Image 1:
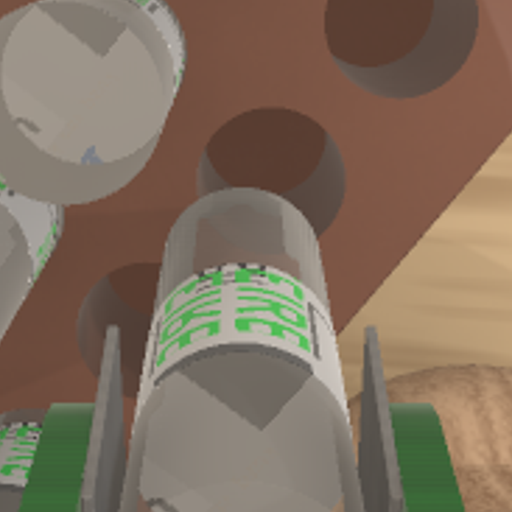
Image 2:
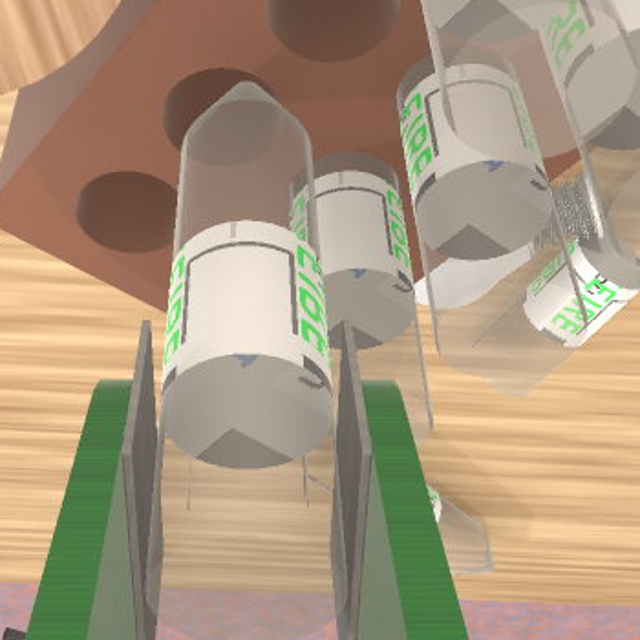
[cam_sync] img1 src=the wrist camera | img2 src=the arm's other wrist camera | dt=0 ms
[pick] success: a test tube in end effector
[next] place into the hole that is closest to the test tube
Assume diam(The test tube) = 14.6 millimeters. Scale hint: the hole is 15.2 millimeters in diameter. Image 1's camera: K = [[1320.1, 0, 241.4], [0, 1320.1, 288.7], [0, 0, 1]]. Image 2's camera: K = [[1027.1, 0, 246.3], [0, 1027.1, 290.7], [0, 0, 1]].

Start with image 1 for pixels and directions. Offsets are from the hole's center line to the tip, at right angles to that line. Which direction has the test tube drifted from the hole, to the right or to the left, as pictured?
It has drifted to the left.

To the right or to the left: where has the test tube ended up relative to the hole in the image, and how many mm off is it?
To the left, 3 mm

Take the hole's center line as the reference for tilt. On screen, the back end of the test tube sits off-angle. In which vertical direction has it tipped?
Down

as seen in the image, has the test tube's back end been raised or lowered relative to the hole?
it's been lowered.

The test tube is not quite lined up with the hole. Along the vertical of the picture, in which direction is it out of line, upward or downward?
Downward

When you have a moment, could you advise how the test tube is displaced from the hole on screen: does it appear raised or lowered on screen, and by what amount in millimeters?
Lowered, 4 mm
